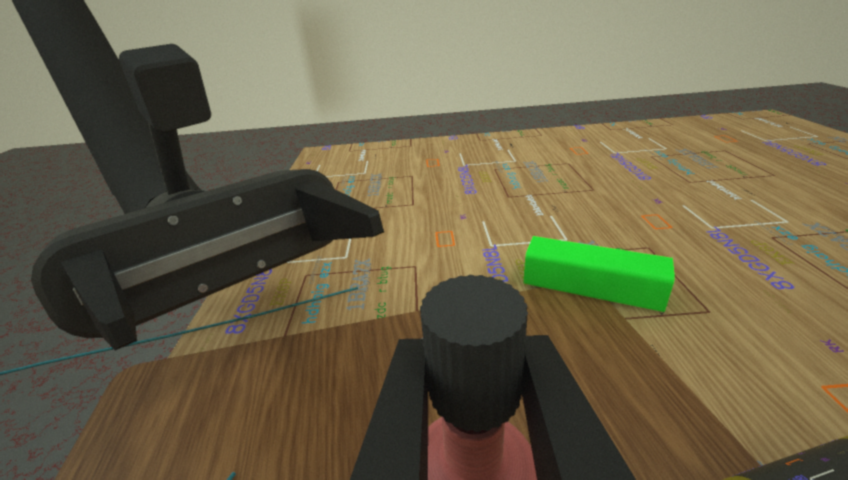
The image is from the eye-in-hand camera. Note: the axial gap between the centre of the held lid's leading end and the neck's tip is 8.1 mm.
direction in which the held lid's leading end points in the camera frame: [0.08, 0.85, 0.52]
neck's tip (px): [472, 410]
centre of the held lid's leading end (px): [474, 389]
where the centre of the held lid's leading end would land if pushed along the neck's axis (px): [474, 410]
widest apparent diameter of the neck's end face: 64 px
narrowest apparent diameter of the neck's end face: 56 px

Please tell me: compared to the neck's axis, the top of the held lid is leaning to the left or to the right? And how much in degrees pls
0°

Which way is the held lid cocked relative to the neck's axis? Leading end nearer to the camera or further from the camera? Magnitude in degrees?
0°
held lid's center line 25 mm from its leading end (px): [473, 312]

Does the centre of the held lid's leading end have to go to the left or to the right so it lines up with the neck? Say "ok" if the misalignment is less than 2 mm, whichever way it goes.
ok
